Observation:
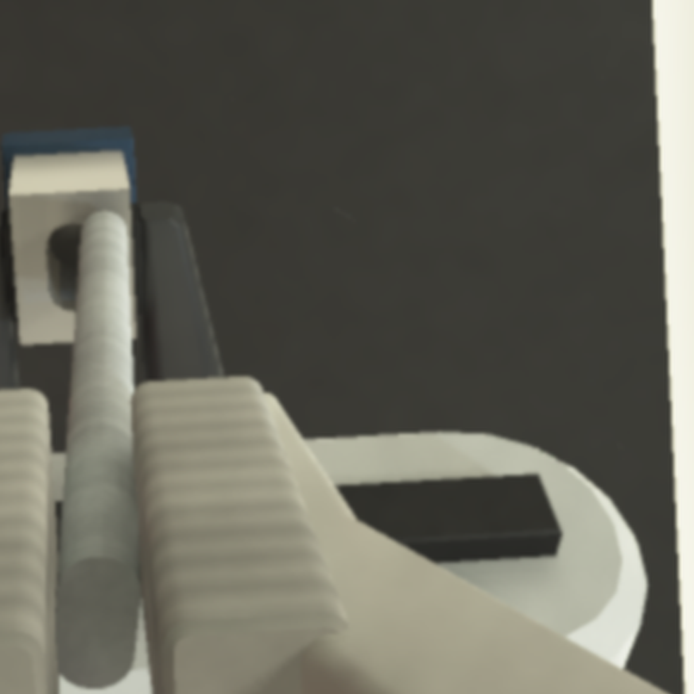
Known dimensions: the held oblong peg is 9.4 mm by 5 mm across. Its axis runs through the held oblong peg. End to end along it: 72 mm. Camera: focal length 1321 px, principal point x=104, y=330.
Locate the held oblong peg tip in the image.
x=102, y=252
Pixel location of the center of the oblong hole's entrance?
x=73, y=268
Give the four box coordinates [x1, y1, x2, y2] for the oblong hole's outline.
[45, 223, 101, 311]
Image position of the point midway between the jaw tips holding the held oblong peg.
x=93, y=486
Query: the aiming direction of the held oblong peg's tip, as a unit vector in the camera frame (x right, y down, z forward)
[0.00, -0.37, 0.93]
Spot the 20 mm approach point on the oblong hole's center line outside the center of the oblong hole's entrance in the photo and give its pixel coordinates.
x=76, y=329
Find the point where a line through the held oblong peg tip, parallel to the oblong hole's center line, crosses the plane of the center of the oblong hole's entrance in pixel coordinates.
x=101, y=245
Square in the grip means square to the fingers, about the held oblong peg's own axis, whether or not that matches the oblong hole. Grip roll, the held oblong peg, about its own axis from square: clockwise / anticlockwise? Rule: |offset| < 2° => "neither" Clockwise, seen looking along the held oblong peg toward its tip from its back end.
Clockwise
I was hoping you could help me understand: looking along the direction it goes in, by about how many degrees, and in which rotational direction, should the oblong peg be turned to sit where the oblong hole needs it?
7.3° counterclockwise
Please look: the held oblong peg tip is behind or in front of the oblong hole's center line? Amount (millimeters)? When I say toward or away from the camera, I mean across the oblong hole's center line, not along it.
In front, 2.4 mm
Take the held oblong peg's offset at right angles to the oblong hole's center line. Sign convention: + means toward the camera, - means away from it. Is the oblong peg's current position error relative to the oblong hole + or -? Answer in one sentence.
The error is +.
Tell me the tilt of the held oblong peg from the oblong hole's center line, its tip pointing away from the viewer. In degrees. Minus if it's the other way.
-1.0
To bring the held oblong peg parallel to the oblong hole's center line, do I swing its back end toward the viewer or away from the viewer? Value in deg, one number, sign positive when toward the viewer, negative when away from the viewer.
1.0
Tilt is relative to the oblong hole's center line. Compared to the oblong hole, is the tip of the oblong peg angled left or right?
Right.
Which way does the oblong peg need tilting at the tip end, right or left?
Left
